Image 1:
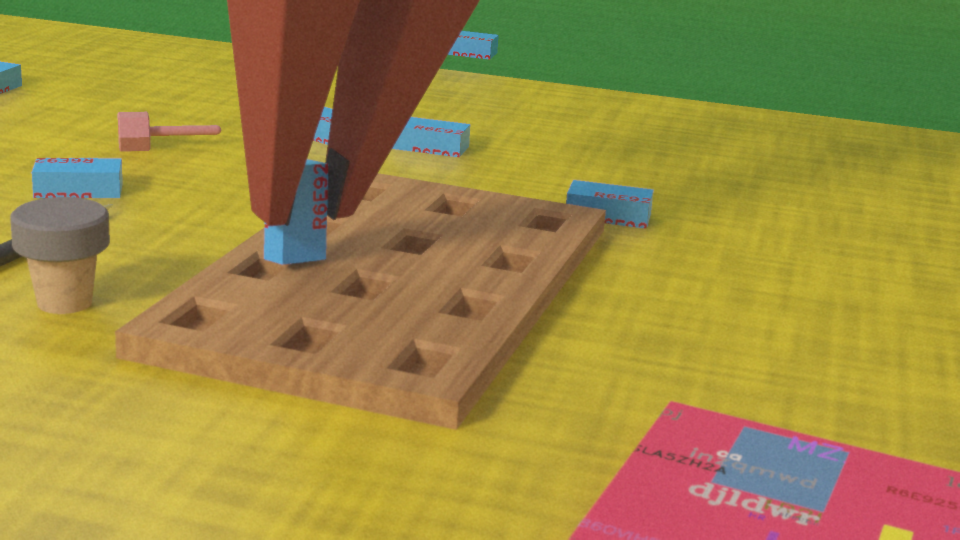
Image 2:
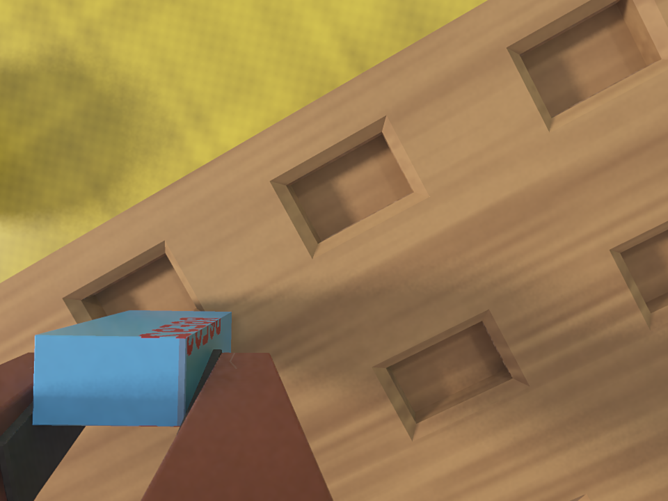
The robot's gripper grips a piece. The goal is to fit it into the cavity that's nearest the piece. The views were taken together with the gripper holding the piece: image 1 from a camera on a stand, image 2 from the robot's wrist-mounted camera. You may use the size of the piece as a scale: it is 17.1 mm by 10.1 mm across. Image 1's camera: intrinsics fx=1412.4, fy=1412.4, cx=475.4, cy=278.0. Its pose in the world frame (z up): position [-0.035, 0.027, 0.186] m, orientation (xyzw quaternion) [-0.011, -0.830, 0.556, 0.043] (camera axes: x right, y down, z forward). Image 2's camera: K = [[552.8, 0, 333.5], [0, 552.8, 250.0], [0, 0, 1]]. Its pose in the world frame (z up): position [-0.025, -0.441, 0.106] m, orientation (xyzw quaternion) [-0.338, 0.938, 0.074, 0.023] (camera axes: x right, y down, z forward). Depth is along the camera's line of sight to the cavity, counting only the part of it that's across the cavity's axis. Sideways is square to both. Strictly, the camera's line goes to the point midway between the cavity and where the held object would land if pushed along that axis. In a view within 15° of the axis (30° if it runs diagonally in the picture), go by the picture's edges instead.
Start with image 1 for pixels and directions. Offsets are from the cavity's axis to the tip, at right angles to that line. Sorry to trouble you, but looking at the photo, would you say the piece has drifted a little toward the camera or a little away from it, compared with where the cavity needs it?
away
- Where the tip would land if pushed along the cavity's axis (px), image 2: [184, 337]
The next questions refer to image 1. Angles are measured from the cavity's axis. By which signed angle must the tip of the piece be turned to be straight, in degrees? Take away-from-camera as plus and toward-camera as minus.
+10.4°
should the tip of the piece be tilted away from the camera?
yes
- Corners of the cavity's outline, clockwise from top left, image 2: [75, 302], [161, 254], [193, 311], [107, 357]
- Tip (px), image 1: [295, 259]
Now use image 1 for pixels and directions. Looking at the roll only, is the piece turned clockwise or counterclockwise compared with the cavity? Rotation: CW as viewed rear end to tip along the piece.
Clockwise
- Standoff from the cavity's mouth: 1.8 mm
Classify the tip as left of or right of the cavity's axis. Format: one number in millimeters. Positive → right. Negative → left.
10.3
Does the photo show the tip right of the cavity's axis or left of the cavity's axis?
Right
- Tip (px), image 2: [180, 340]
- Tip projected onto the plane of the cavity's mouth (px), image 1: [295, 264]
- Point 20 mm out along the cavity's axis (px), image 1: [263, 206]
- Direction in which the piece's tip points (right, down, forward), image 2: [-0.02, 0.02, 1.00]
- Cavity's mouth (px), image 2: [133, 306]
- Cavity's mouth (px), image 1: [262, 265]
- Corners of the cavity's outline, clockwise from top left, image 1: [234, 272], [259, 253], [290, 259], [266, 278]
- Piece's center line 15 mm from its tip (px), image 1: [296, 213]
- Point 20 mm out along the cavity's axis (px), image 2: [68, 339]
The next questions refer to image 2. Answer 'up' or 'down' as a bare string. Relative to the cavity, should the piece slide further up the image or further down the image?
up
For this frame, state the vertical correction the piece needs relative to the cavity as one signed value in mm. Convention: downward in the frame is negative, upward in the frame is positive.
+9.2 mm
